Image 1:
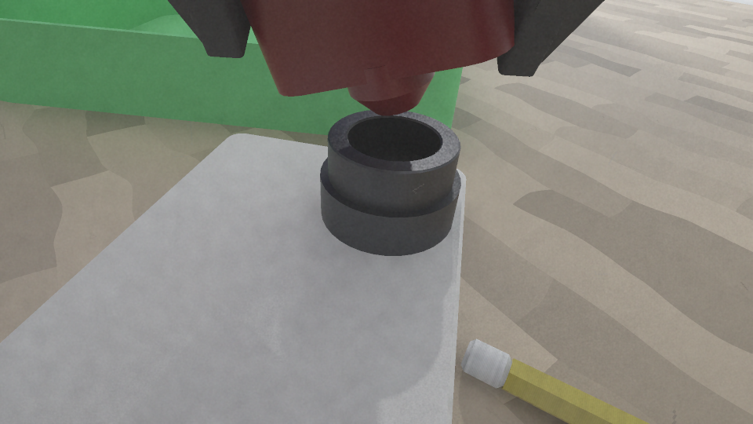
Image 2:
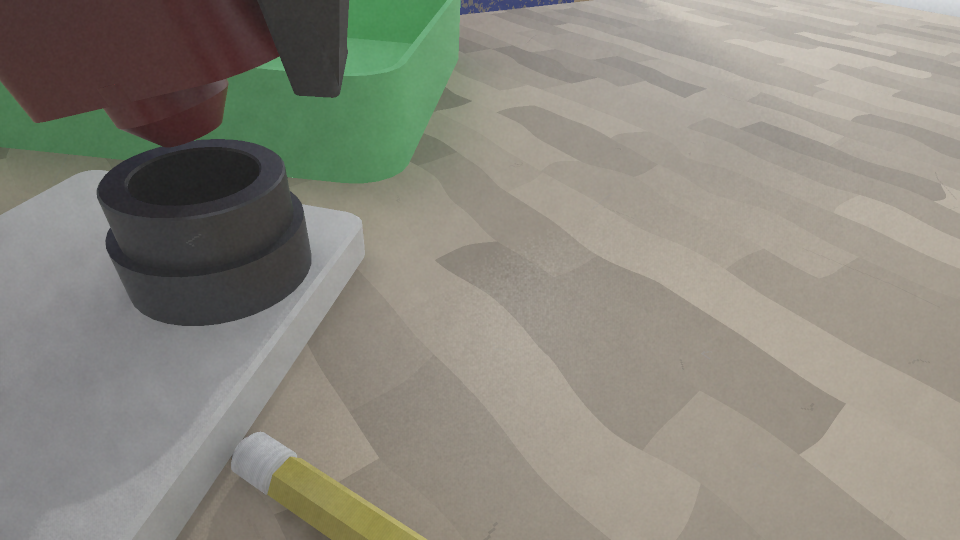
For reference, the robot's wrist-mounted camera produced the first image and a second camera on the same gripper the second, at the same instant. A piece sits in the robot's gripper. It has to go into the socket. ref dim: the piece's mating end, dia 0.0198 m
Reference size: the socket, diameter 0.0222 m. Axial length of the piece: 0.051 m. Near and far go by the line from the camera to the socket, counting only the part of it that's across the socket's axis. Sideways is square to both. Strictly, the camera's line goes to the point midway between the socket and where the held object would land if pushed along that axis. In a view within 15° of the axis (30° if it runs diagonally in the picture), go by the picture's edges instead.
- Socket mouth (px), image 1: (394, 136)
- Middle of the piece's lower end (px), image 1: (396, 104)
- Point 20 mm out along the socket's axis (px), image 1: (403, 49)
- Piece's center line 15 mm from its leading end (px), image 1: (381, 38)
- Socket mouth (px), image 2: (195, 173)
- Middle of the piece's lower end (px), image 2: (192, 132)
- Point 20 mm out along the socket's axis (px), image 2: (161, 63)
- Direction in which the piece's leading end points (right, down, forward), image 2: [0.25, 0.77, 0.59]
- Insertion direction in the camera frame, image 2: [-0.06, 0.79, 0.61]
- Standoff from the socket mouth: 7 mm
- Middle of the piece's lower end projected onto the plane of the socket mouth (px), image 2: (202, 166)
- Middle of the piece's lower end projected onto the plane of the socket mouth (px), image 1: (394, 130)
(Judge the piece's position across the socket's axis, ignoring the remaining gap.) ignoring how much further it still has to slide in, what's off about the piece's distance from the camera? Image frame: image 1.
it's too far
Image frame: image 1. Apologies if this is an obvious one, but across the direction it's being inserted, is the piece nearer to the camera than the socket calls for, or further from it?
further
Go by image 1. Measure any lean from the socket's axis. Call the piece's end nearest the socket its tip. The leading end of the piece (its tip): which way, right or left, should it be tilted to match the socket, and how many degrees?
Left, 18.0°
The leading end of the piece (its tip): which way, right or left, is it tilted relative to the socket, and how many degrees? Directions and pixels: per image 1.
Right, 18.0°
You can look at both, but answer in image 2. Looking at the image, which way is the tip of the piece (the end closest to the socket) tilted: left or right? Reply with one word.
right
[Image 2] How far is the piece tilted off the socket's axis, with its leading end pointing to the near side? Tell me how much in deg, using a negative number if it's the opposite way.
+9.5
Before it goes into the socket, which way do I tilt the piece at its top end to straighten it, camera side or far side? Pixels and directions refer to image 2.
Camera side
